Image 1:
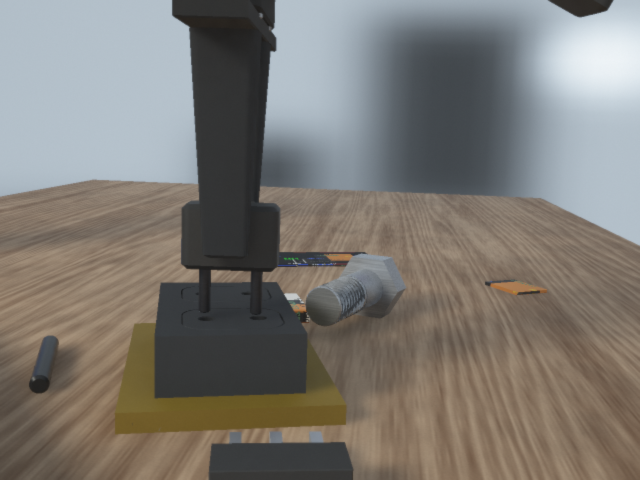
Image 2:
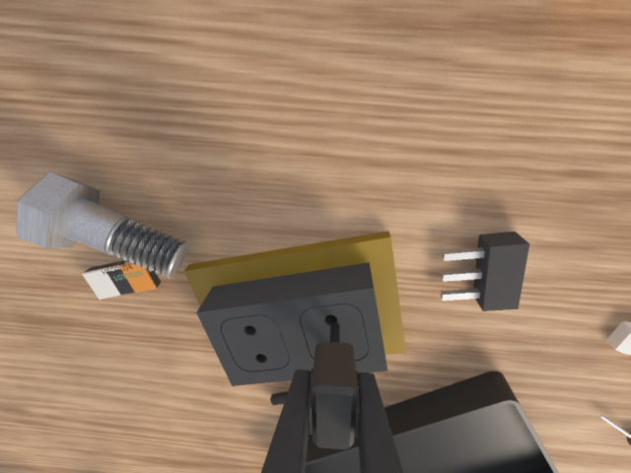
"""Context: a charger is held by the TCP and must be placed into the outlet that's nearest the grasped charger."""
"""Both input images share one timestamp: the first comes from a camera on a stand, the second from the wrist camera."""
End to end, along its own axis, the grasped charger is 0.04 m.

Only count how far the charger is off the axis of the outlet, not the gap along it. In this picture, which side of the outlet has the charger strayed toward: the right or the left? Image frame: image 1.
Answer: It has strayed toward the left.

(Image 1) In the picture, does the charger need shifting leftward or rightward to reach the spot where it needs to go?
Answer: It needs shifting rightward.
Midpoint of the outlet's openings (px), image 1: [232, 318]

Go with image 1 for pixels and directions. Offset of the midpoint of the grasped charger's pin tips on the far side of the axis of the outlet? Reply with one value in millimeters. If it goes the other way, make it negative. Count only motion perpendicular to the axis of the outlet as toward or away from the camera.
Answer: 0.1
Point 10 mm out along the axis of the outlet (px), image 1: [233, 291]
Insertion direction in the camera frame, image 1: [-0.03, 0.99, 0.15]
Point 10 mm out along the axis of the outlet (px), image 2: [334, 351]
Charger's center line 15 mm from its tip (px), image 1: [230, 272]
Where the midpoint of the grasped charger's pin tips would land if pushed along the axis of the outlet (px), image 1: [230, 318]
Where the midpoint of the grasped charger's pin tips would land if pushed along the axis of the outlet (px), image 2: [334, 336]

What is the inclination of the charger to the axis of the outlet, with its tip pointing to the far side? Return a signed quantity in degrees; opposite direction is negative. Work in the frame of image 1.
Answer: 0
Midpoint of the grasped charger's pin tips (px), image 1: [230, 312]
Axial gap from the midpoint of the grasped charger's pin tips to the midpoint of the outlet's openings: 2.1 mm
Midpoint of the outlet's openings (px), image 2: [334, 335]

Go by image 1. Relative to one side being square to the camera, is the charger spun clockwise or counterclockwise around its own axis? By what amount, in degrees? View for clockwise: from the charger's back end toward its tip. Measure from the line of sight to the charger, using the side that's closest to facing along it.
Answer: 8° clockwise
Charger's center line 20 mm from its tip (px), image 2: [334, 375]

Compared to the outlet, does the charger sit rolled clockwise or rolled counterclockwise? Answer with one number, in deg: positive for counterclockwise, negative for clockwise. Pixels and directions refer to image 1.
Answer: -12
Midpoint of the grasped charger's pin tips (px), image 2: [334, 340]
